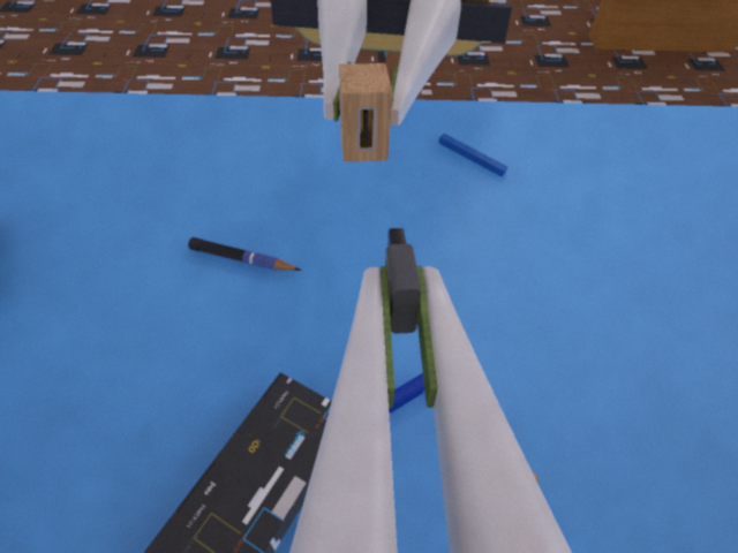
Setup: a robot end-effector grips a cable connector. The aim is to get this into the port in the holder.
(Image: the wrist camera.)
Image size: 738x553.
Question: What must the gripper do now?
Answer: Shift the cable connector 2.5 mm to the left and 1.7 mm further from the camera. Then push it straight in.
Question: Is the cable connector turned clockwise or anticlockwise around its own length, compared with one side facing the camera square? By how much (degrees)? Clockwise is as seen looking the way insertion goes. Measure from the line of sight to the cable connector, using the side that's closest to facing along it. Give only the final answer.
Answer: 10° clockwise
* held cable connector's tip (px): [394, 248]
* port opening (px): [366, 129]
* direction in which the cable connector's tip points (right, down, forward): [-0.08, -0.71, 0.70]
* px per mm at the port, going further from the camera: 2.3
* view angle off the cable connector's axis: 43°
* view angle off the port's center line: 31°
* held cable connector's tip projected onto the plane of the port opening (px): [372, 124]
